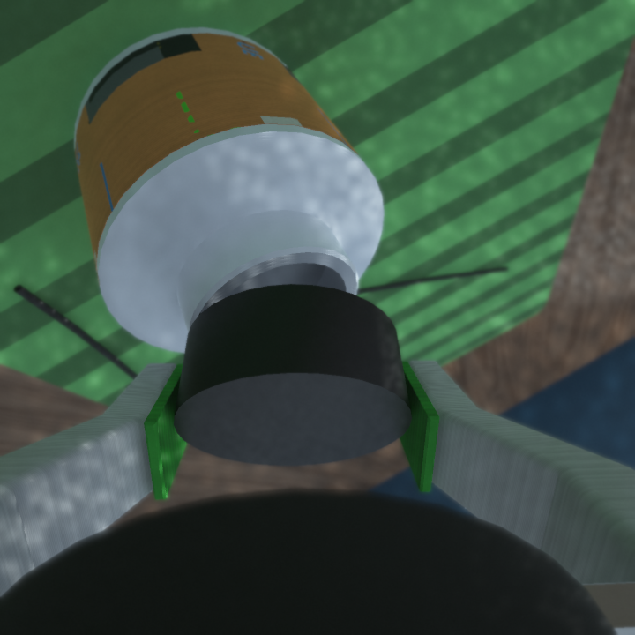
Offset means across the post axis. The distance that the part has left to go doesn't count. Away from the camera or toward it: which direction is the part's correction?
Toward the camera.
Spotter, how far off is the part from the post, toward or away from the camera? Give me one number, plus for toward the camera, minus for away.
-2.2 mm
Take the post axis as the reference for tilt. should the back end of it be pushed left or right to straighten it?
right
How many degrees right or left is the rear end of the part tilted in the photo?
21° left.
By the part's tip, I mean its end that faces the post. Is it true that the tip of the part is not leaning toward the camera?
Yes
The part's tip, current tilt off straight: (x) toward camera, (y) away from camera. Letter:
y
